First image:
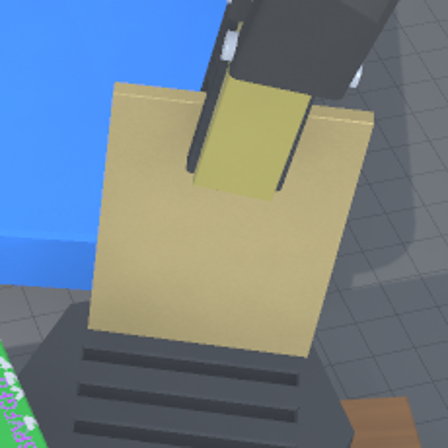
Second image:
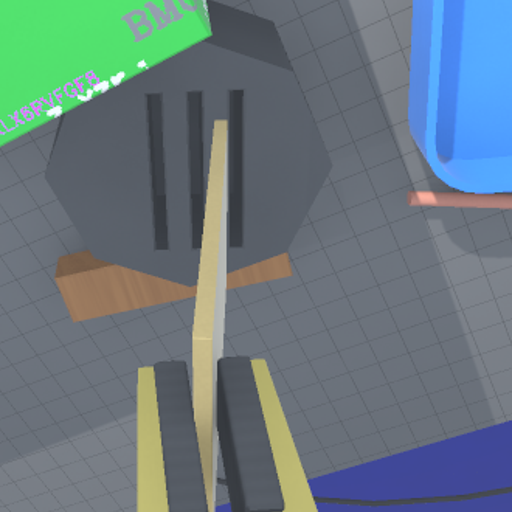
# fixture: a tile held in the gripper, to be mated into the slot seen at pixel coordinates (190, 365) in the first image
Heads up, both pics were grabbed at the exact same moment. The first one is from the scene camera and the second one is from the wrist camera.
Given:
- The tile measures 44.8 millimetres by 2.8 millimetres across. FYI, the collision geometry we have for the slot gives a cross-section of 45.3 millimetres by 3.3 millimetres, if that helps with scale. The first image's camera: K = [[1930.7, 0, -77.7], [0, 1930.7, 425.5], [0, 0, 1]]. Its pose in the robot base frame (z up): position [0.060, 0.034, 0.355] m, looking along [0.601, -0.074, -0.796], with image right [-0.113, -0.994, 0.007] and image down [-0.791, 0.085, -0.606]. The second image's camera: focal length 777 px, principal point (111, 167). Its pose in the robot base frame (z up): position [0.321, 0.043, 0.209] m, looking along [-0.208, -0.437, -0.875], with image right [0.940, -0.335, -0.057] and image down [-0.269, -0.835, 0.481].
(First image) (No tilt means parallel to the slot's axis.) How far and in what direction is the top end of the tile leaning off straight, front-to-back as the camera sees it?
6° toward the camera

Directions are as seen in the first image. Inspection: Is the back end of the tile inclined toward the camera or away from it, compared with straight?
The back end is inclined 6° toward the camera.

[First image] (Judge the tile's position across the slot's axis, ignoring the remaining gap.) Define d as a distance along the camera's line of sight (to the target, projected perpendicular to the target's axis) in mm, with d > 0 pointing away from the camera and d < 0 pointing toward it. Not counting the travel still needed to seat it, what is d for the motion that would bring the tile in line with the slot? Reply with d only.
4.8

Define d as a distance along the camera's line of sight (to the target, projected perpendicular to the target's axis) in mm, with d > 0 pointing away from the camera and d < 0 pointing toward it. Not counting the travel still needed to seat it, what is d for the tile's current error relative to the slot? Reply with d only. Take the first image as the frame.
-4.8

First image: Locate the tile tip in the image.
(197, 337)

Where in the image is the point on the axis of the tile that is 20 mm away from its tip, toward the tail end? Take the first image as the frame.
(208, 280)

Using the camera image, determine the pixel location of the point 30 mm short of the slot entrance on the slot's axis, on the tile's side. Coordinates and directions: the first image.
(207, 270)

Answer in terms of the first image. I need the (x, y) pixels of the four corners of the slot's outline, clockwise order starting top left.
(84, 346), (297, 372), (297, 384), (83, 358)

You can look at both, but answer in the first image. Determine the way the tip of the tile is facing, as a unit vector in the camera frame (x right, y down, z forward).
[0.01, 0.52, 0.85]

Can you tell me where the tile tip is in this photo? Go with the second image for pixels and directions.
(220, 206)

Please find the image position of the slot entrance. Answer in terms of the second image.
(236, 174)

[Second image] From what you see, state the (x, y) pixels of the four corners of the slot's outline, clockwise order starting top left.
(229, 91), (243, 90), (242, 248), (230, 248)

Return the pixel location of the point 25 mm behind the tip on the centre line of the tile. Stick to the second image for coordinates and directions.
(216, 269)

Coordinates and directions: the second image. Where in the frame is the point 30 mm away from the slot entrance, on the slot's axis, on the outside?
(247, 241)

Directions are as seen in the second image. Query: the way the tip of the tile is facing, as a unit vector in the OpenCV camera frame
[0.16, -0.48, 0.86]

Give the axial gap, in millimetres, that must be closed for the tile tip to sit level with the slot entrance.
14.8 mm

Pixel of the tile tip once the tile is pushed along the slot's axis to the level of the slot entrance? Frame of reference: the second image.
(216, 175)

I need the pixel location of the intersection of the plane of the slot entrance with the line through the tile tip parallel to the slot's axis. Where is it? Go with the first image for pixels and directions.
(189, 383)
